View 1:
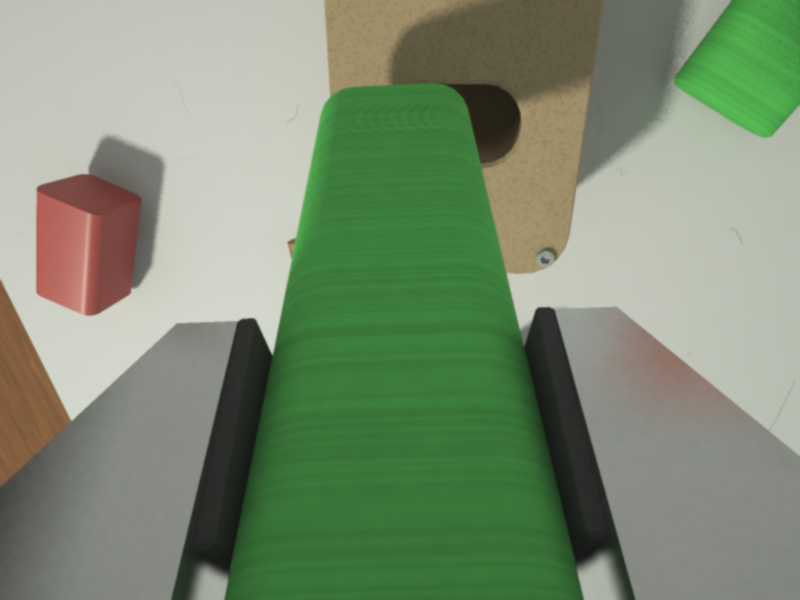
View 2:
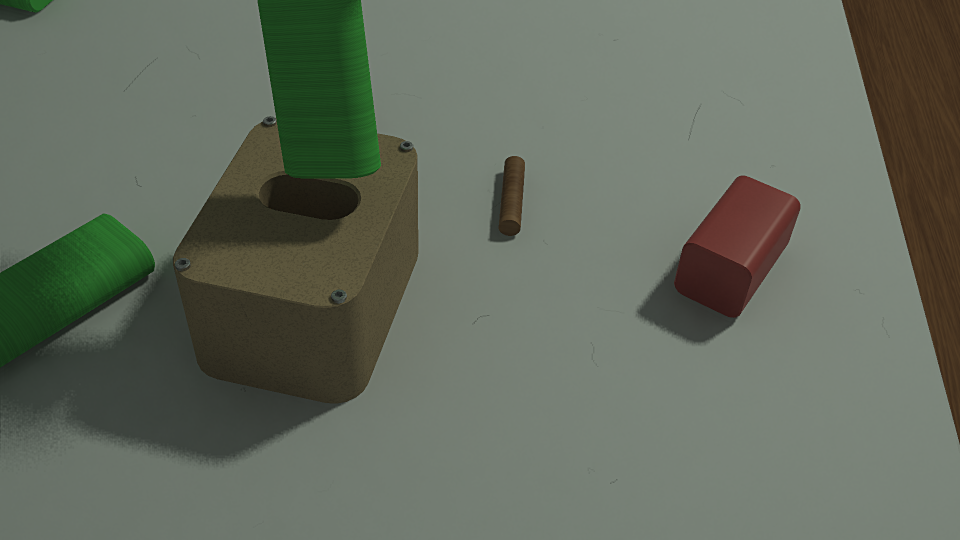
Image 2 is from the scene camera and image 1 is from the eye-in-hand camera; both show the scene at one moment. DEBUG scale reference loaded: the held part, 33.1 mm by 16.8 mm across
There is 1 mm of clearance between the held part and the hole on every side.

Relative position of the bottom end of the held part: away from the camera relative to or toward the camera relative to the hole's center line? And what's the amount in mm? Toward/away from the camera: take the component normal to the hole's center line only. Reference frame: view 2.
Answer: Toward, 6.7 mm
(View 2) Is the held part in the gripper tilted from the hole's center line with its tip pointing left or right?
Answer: Right
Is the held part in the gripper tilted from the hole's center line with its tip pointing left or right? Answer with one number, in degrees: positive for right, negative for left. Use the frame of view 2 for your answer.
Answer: 2.7
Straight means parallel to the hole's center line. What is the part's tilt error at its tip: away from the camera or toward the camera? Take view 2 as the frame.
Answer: The tip is off by 23.7° toward the camera.
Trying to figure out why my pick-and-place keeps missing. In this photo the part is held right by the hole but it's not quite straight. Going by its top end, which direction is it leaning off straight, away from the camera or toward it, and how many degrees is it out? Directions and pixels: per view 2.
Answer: Away from the camera, 23.7°
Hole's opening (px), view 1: (449, 124)
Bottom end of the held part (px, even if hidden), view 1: (394, 119)
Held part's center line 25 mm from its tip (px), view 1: (395, 182)
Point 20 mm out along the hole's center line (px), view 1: (439, 135)
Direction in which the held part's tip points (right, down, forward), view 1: [-0.02, -0.72, 0.69]
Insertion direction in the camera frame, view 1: [0.20, -0.42, 0.88]
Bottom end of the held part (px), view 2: (333, 171)
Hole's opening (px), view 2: (308, 194)
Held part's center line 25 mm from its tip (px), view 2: (322, 97)
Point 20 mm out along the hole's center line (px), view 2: (303, 149)
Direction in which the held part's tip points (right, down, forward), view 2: [0.08, 0.92, 0.39]
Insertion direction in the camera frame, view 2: [-0.04, 0.69, 0.72]
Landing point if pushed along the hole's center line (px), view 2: (335, 205)
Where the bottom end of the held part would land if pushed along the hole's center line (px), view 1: (406, 113)
